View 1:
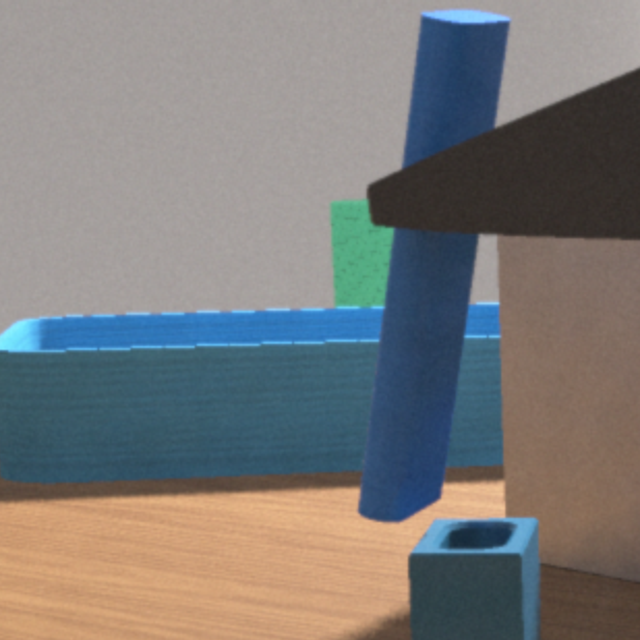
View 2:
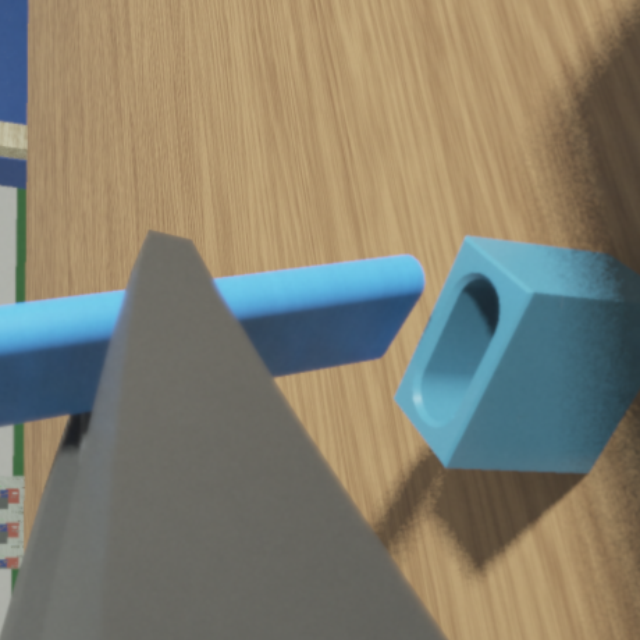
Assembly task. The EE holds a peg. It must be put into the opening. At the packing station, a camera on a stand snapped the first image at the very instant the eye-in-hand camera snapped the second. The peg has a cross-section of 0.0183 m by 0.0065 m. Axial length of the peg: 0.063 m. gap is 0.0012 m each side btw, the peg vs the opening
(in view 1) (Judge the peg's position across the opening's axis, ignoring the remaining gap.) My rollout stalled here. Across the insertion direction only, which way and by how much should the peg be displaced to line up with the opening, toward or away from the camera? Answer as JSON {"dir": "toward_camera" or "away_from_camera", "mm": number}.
{"dir": "toward_camera", "mm": 1.3}
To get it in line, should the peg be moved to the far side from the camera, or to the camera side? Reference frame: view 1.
To the camera side, 1.3 mm.
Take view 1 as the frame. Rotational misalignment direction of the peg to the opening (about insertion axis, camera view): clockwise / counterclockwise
clockwise
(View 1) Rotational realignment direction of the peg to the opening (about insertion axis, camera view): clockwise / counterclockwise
counterclockwise
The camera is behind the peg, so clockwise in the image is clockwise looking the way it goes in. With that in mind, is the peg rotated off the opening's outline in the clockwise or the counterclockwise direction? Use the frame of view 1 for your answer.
It's rotated off in the clockwise direction.
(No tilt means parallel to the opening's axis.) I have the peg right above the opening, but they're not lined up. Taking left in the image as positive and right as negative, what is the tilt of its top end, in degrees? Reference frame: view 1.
-10°
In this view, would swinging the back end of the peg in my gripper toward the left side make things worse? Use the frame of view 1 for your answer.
No
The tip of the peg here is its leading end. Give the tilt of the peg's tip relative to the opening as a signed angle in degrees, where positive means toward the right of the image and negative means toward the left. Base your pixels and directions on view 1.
-10°
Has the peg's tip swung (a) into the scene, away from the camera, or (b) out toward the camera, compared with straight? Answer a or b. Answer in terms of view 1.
a
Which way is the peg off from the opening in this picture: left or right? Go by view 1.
left
